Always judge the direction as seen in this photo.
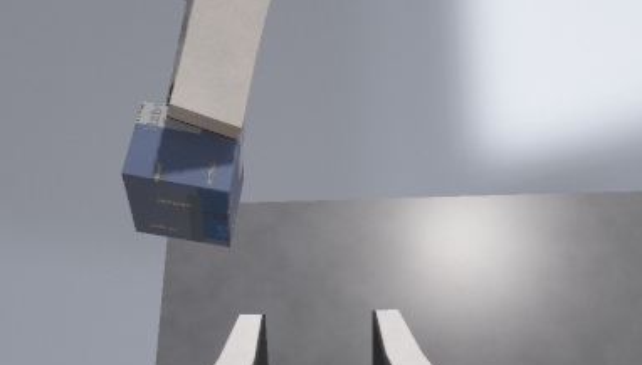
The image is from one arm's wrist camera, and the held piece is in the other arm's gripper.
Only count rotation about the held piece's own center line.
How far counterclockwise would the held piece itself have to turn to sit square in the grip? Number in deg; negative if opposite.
-15
